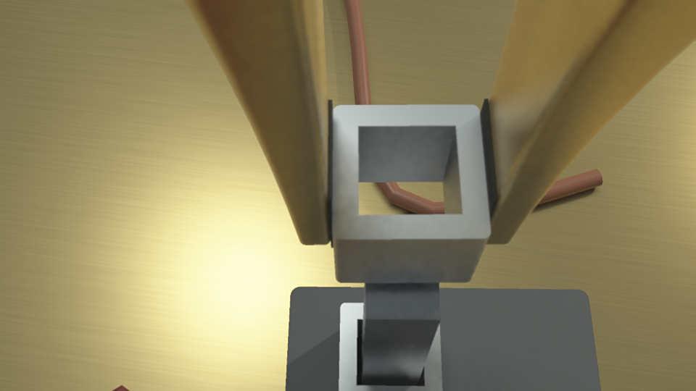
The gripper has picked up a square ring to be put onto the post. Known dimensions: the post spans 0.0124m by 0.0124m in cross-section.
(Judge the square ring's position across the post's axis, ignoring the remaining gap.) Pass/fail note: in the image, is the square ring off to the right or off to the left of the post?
Off to the left
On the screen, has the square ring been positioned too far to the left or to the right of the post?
It has been positioned too far to the left.
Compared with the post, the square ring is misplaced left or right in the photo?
Left
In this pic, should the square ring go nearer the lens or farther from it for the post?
Nearer
